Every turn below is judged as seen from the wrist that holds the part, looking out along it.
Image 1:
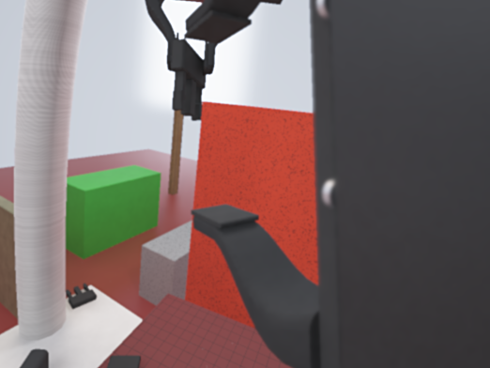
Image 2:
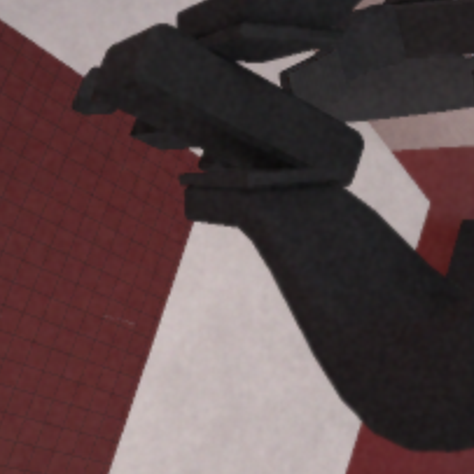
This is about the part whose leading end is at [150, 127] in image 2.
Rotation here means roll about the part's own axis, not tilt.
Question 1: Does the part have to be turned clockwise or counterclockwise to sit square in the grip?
Counterclockwise
